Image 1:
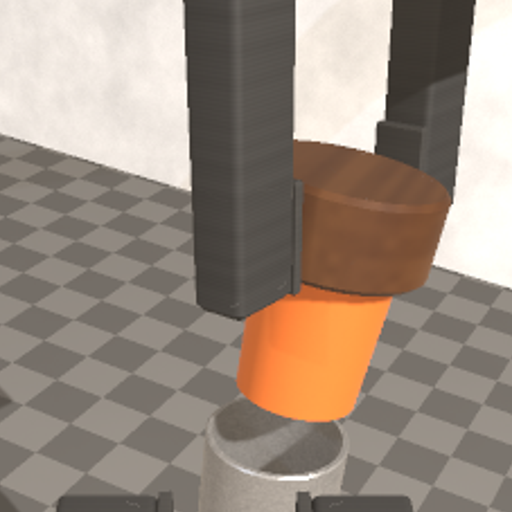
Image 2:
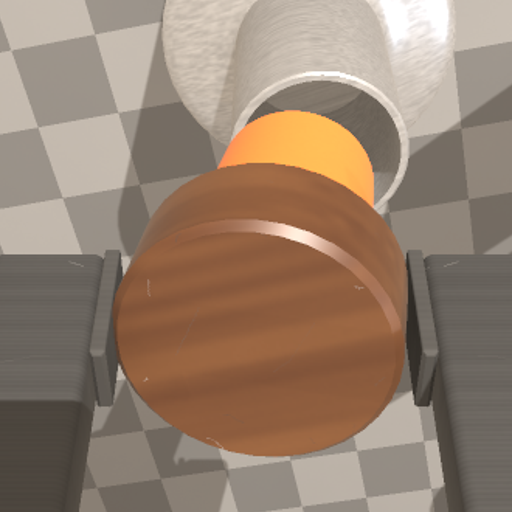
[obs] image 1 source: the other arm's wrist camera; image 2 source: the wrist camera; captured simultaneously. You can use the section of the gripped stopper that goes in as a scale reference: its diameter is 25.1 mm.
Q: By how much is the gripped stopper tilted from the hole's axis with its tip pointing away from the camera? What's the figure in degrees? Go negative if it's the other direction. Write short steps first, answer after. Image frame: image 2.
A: Tip at (296, 181)
30 mm back along its center line: (268, 295)
If it were straight, that would be at (302, 297)
The difference has a component of 3.8 px towards the camera
At about 6.44 px/mm, that's 3.8 / 6.44 = 0.6 mm
Its tail end leans asin(0.6 / 30) = 1° that way, so its tip points away from the camera
So: 1

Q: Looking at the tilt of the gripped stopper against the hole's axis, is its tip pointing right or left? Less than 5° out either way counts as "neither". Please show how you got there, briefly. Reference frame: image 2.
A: Tip at (296, 181)
30 mm back along its center line: (268, 295)
If it were straight, that would be at (302, 297)
The difference has a component of 34.1 px left
At about 7.89 px/mm, that's 34.1 / 7.89 = 4.3 mm
Its tail end leans asin(4.3 / 30) = 8° that way, so its tip points right
So: Right

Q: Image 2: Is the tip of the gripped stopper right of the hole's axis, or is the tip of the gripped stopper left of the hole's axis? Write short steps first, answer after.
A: Tip at (296, 181), hole at (319, 156)
Gap along the axis ≈ 8.4 mm
Pushed straight in, it lands at (295, 155)
Its miss has a component of 23.9 px left
Scale that way ≈ 6.41 px/mm
Offset = 23.9 / 6.41 = 3.7 mm
So: Left
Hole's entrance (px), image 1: (277, 433)
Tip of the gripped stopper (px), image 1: (295, 390)
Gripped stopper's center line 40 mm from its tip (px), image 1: (348, 181)
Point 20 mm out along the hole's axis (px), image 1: (291, 344)
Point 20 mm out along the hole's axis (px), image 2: (325, 223)
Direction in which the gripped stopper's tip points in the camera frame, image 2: [0.14, -0.55, 0.82]
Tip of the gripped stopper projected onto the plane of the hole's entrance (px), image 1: (289, 426)

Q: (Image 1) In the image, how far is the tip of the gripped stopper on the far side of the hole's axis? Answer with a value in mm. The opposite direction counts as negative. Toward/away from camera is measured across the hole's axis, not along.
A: 3.1

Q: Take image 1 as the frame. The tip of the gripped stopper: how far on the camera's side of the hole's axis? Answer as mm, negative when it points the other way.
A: -3.1

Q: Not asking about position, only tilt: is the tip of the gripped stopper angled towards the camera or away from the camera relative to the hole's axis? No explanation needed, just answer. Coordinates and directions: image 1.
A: Towards

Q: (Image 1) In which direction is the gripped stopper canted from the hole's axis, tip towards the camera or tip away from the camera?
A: Towards
